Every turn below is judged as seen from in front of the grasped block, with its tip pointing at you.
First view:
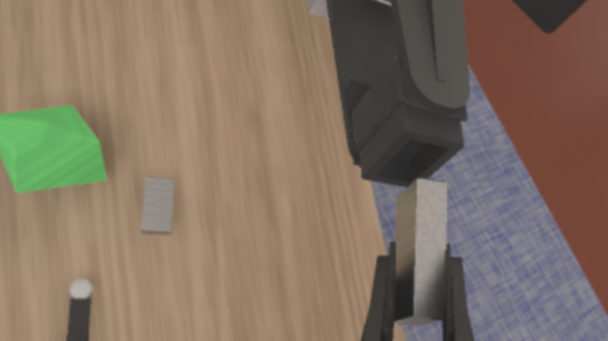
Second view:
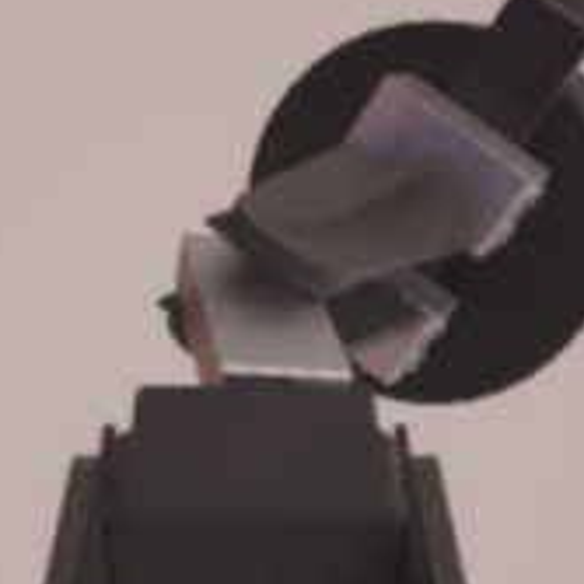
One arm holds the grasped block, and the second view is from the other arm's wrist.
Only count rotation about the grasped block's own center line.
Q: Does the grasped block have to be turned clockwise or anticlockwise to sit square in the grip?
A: Clockwise
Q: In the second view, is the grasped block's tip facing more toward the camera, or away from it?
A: Toward
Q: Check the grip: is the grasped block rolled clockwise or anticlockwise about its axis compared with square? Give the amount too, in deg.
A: 20° anticlockwise
